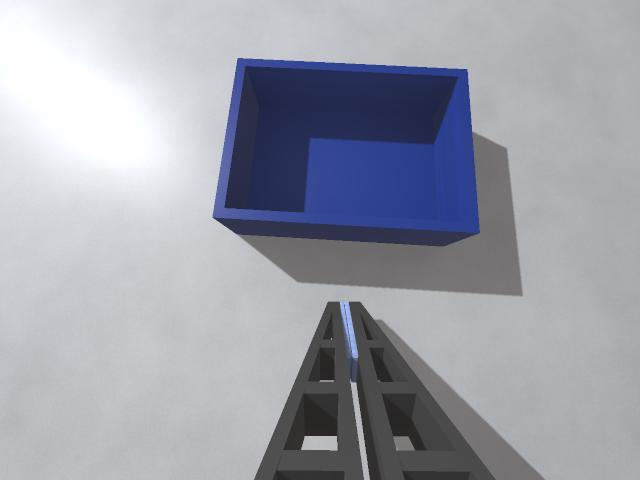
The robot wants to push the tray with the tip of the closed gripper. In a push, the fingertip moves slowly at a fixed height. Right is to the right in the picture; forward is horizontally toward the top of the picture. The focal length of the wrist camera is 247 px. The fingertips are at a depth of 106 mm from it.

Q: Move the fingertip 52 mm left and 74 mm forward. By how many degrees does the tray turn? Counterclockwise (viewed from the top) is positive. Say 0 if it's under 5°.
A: -33

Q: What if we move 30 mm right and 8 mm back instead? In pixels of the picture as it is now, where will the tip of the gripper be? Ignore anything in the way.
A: (413, 331)
